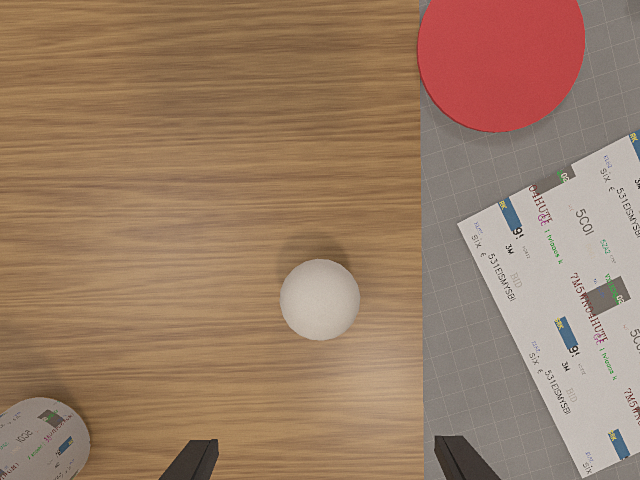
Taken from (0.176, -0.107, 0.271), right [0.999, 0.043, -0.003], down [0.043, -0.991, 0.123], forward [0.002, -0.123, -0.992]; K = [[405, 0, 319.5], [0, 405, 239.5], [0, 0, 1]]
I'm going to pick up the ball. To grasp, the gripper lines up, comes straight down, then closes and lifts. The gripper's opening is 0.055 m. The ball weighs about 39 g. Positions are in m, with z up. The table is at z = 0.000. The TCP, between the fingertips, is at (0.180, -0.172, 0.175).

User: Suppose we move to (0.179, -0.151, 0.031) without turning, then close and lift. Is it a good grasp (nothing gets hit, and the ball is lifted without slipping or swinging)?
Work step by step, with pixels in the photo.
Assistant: Open fingertips: (277, 264) and (368, 262)
Their height above the table: 0.031 m
Way in: clear.
The fingers overlap it by 0.007 m from their tips.
They only catch its edge, so the first finger pushes it aside.
Answer: No.

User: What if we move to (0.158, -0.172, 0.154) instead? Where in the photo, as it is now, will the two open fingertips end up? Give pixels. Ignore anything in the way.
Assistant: (162, 400) and (341, 397)

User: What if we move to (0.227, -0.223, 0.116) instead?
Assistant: (364, 475) and (497, 473)

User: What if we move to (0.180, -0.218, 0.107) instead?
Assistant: (256, 448) and (382, 446)

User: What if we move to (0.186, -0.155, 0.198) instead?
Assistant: (220, 440) and (503, 435)

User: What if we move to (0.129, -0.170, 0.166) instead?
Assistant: (43, 411) and (241, 407)

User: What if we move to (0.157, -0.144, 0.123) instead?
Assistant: (190, 289) and (338, 286)
